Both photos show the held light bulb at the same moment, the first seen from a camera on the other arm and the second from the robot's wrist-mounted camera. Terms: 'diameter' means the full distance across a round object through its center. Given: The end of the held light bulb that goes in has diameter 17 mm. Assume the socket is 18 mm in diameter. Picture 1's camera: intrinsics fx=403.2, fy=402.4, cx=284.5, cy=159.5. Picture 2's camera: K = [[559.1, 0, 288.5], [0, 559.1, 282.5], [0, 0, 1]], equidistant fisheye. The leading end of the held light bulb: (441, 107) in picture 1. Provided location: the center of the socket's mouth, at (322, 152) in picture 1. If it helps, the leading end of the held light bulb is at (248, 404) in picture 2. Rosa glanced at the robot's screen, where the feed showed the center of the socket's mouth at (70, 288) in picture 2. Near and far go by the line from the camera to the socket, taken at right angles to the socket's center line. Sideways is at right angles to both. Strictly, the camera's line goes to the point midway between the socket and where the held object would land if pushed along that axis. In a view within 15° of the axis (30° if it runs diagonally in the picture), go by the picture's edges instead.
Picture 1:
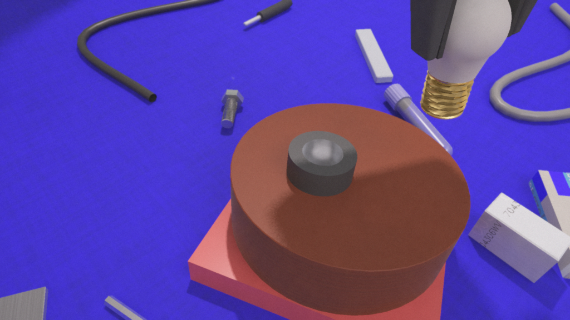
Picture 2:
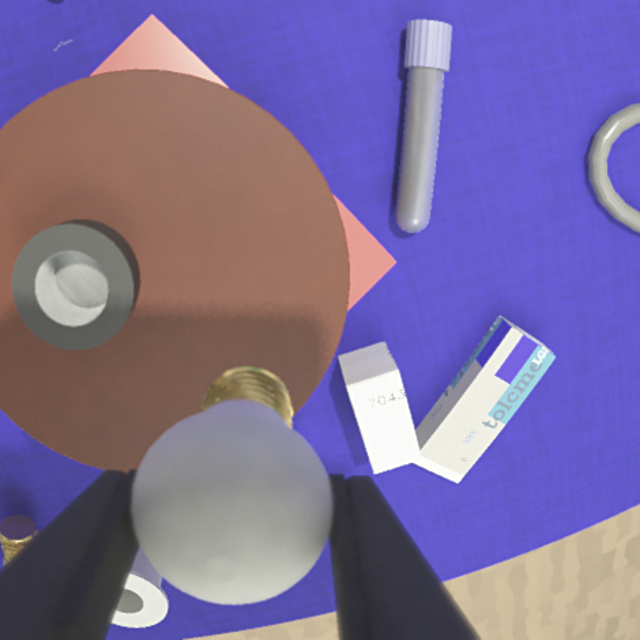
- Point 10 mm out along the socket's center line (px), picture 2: (59, 298)
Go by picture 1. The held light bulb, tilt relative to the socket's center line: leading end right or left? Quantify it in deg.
Right, 5.3 deg
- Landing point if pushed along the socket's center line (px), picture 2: (242, 359)
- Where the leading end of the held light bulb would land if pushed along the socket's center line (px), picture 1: (421, 157)
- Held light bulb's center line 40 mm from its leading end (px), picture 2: (228, 528)
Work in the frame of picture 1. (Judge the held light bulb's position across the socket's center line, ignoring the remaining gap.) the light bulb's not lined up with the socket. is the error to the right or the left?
to the right
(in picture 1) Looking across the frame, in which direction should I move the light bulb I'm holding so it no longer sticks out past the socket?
To the left.
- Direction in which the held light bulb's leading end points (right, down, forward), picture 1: [0.05, 0.71, 0.70]
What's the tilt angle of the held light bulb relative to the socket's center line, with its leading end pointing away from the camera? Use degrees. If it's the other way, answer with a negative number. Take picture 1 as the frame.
+5.1
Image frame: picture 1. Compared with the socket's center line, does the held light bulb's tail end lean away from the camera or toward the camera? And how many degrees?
Toward, 5.1 deg
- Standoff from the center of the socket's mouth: 26.5 mm
